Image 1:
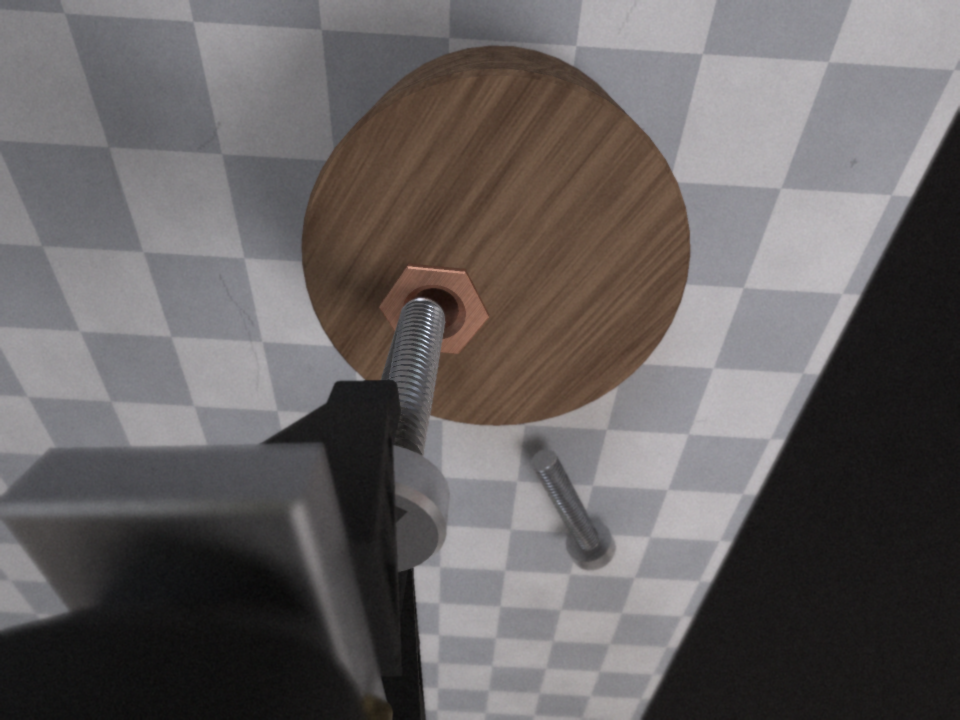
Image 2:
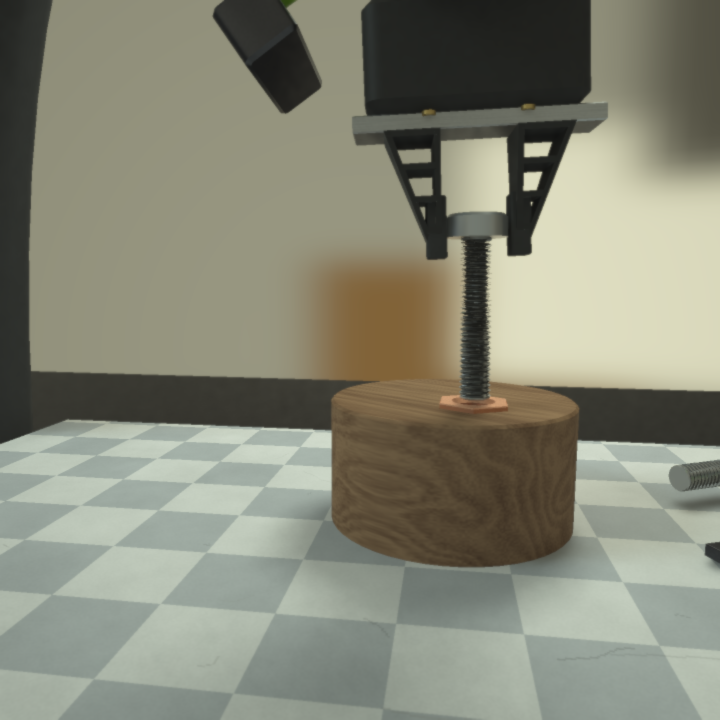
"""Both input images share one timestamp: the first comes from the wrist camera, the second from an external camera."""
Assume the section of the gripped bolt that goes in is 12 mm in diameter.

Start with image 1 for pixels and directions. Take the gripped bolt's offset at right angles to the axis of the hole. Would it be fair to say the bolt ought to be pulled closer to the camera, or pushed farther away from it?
pulled
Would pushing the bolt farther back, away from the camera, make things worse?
Yes
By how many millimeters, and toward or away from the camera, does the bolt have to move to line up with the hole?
1 mm toward the camera.
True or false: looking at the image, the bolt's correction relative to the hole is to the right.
True
